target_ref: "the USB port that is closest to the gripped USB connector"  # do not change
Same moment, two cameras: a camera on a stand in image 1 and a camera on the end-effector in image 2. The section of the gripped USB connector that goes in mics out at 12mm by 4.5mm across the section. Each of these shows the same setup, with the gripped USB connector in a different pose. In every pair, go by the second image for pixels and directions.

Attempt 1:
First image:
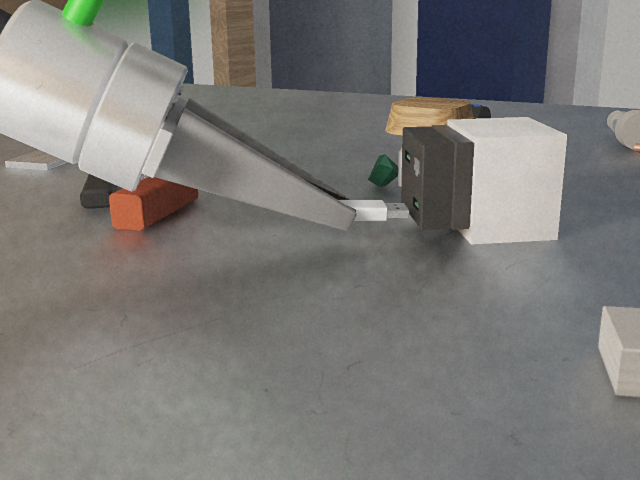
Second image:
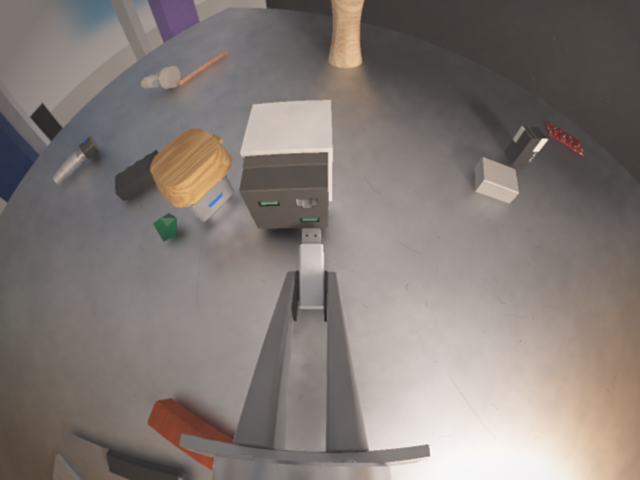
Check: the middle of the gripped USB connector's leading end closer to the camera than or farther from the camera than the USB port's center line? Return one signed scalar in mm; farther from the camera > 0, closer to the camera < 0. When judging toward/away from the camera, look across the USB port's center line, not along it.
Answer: 3

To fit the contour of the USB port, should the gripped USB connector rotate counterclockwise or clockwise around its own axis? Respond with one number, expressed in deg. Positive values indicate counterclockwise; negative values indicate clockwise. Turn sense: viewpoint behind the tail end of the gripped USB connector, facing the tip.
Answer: 4

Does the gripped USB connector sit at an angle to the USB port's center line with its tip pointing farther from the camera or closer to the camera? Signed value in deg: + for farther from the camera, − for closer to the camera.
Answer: 3

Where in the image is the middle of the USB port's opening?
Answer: [309, 220]

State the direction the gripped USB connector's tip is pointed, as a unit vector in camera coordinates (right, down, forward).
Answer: [-0.03, -0.89, 0.45]

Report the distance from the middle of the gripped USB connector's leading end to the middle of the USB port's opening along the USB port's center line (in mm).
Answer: 5 mm

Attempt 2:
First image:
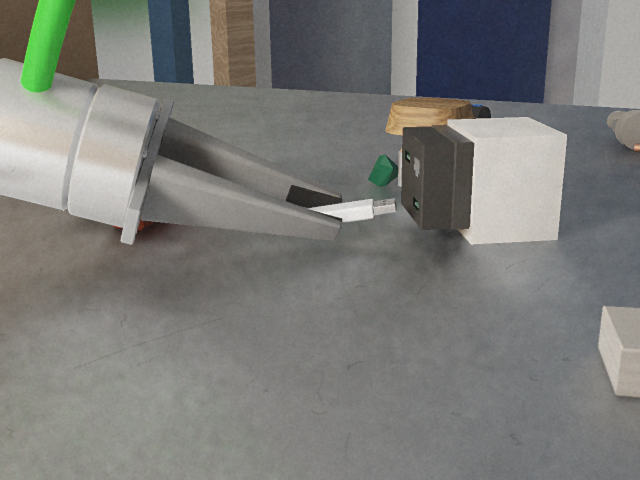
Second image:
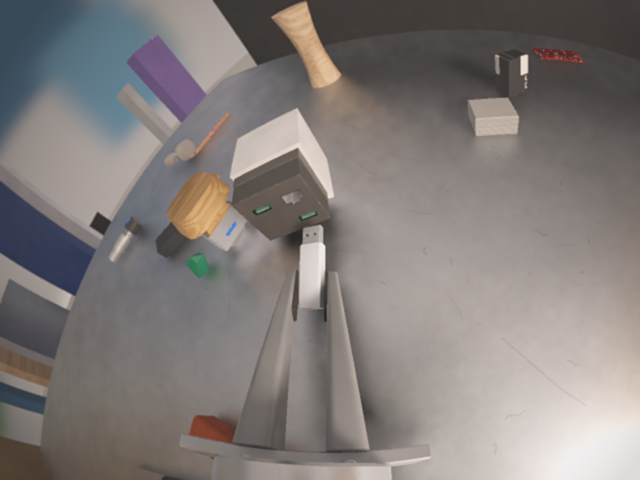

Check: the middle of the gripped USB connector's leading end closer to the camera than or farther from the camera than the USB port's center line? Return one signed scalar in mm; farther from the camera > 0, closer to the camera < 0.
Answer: -2

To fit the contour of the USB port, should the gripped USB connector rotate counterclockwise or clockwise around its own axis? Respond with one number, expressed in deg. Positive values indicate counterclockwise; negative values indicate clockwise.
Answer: -1

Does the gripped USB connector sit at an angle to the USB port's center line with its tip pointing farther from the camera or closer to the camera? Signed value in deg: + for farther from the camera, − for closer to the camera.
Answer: -14

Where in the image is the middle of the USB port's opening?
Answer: [308, 215]

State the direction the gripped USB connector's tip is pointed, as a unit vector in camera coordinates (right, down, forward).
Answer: [0.00, -0.94, 0.34]

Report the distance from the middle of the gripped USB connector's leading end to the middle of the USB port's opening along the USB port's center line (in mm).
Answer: 12 mm
